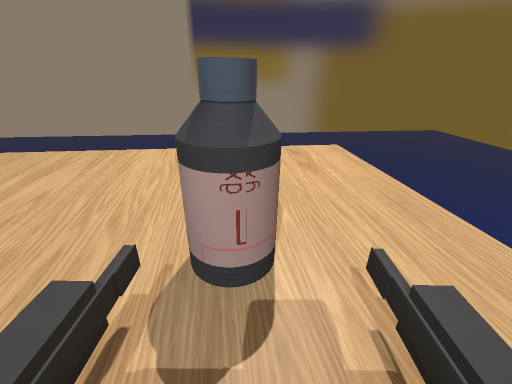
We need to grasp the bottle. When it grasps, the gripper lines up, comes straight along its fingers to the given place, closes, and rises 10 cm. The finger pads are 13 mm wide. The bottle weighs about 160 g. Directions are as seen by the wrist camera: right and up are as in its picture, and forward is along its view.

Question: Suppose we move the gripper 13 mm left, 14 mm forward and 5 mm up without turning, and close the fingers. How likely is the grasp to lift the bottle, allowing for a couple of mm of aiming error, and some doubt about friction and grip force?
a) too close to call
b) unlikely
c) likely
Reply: b

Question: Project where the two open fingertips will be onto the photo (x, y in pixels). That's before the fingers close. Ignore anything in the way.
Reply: [126, 237] and [332, 240]

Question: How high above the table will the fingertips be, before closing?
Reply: 31 mm

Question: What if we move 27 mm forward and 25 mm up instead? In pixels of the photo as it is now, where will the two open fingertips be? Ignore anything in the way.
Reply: [160, 200] and [347, 203]

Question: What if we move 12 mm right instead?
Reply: [162, 254] and [392, 257]

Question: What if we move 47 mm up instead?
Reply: [138, 154] and [368, 158]

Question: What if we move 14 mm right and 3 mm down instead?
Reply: [167, 260] and [397, 263]
